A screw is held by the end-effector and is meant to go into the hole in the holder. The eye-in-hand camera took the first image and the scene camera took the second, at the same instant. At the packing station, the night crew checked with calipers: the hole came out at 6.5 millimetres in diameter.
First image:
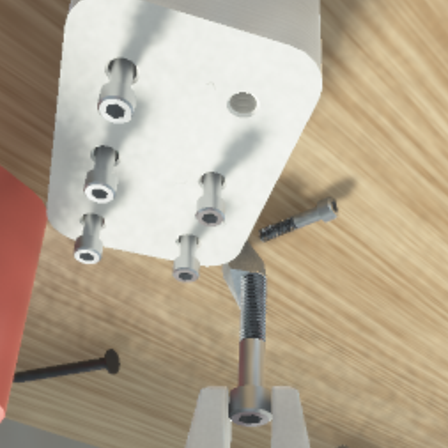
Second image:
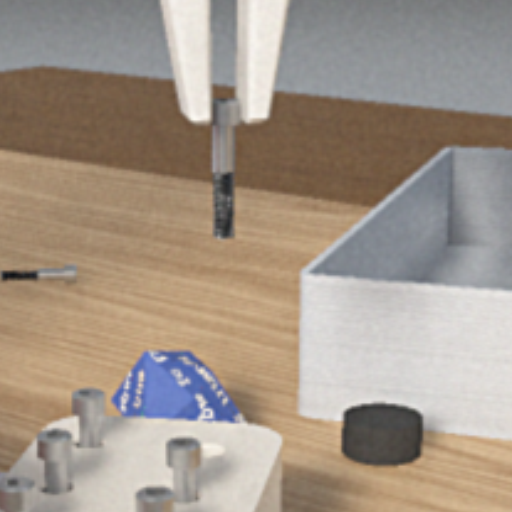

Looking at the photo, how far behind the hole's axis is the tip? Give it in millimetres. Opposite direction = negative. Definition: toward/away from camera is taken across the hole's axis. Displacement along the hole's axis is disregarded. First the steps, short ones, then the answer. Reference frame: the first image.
The first image: tip at (254, 278), hole at (243, 105)
The second image: tip at (223, 237), hole at (208, 450)
Let g be the gap along the axis, d the offset away from the first image's camera, and s the offset to the right in the first image
s ≈ 3.7 mm
In the first image it looks 32.3 mm out along the axis: 0.67 g + 0.74 d - 0.01 s = 32.3
In the second image it looks 47.0 mm out along the axis: 0.93 g - 0.35 d + 0.03 s = 47.0
Solving: g = 49.9 mm, d = -1.5 mm
Final answer: -1.5
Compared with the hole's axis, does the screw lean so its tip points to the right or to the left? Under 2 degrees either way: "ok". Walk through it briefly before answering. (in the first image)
Tip at (254, 278)
20 mm back along its center line: (251, 369)
If it were straight, that would be at (251, 369)
The difference has a component of 0.0 px to the left
At about 5.48 px/mm, that's 0.0 / 5.48 = 0.0 mm
Its back end leans asin(0.0 / 20) = 0° that way
Final answer: ok
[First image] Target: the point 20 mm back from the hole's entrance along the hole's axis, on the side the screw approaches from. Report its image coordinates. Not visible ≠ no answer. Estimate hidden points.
(240, 169)
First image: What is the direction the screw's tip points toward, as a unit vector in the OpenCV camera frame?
[0.01, -0.87, 0.50]
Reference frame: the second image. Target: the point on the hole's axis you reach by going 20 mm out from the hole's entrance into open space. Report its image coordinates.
(208, 367)
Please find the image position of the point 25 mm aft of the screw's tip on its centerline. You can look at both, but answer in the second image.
(223, 123)
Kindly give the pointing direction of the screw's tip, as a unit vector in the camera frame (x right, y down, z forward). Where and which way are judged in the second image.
[0.00, 0.94, 0.35]
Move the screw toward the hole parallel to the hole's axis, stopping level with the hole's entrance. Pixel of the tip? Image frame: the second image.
(223, 447)
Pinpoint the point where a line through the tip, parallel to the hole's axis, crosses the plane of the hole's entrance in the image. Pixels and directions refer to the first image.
(259, 101)
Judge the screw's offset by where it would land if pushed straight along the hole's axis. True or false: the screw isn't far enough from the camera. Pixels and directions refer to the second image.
False
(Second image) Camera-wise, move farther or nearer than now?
Nearer
